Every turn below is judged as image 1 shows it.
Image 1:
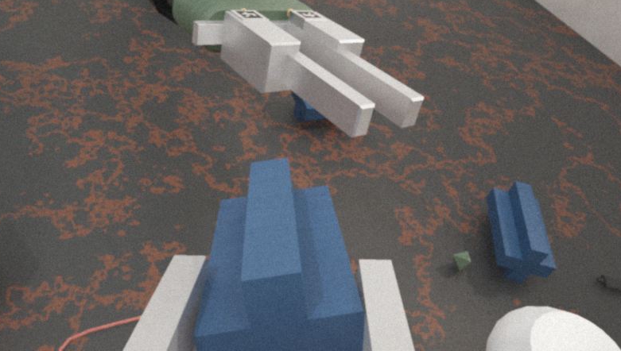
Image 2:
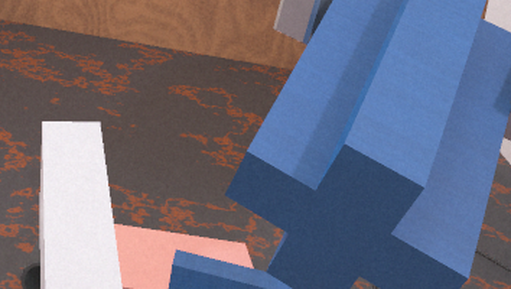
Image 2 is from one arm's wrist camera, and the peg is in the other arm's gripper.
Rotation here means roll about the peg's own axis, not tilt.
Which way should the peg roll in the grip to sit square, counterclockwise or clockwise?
clockwise
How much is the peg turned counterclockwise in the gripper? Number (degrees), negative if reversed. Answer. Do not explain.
+7
